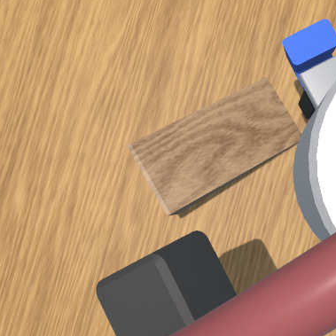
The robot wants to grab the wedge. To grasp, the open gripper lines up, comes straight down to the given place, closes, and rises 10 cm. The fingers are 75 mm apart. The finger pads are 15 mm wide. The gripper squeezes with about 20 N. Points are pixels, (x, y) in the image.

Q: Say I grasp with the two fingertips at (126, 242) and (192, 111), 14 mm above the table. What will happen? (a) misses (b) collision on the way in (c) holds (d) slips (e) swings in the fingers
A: b
